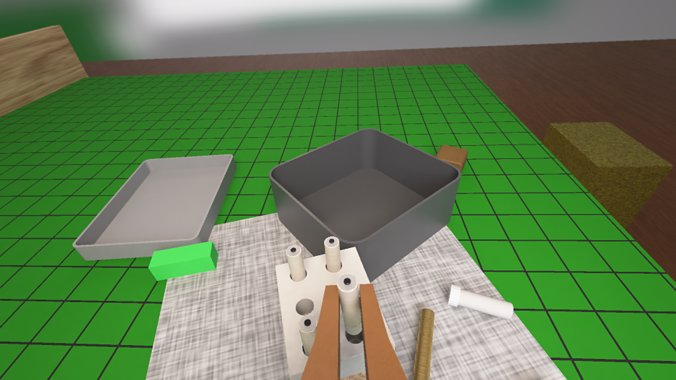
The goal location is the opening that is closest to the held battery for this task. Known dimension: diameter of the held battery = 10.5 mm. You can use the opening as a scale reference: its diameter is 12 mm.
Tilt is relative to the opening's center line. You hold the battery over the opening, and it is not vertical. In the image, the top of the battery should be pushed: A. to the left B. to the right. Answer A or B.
B
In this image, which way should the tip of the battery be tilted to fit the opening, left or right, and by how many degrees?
Left, 3 degrees
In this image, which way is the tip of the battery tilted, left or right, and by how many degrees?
Right, 3 degrees
